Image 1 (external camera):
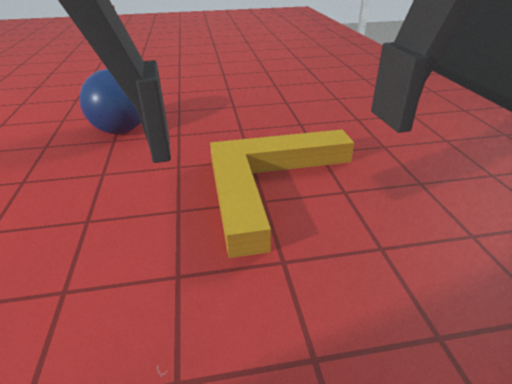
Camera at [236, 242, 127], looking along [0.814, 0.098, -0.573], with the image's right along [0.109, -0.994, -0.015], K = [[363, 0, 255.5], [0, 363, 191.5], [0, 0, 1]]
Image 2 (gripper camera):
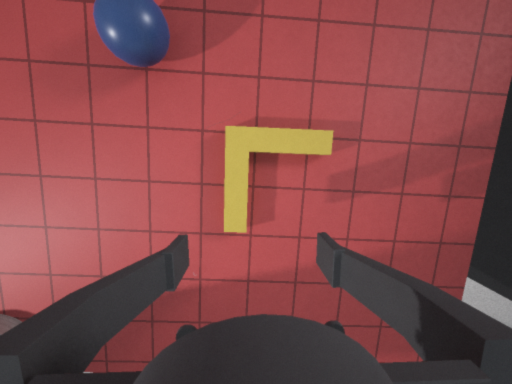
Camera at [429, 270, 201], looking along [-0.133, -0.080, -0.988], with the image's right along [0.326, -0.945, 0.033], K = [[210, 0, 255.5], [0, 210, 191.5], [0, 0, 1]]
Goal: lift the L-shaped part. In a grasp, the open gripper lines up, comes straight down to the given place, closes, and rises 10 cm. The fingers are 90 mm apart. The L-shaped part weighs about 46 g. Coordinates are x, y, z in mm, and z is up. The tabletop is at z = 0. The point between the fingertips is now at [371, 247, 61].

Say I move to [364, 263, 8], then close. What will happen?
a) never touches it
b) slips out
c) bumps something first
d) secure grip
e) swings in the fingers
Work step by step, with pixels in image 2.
Open fingertips: [187, 227] and [281, 226]
Their height above the table: 8 mm
Way in: clear.
The fingers overlap it by 7 mm from their tips.
Width at the pads: 20 mm
Once gripped, the pads press on it head-on.
Weight: about 46 g
Center of mass: [259, 163], 62 mm horizontally from the middle of where it's gripped
The pads can hold that.
Answer: d

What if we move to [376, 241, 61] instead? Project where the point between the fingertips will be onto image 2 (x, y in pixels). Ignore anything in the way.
[264, 245]

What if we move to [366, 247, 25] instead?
[250, 236]

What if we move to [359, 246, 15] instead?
[249, 239]

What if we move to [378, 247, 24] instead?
[255, 223]

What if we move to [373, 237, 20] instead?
[263, 231]

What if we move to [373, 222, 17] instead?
[278, 234]

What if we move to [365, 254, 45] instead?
[242, 244]
